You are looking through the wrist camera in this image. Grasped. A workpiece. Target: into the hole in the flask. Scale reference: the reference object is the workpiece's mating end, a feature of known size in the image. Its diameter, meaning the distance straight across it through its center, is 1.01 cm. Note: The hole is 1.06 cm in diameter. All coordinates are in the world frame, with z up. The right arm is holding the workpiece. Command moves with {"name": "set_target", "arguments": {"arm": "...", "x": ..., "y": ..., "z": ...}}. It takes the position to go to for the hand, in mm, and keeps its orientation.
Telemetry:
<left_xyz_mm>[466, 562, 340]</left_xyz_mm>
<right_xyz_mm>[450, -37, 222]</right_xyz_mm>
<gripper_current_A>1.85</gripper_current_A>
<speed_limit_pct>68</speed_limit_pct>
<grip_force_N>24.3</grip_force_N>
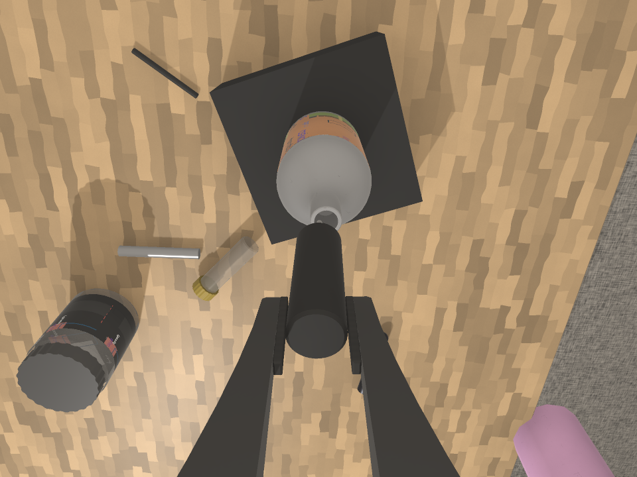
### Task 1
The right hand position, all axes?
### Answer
[450, -37, 222]
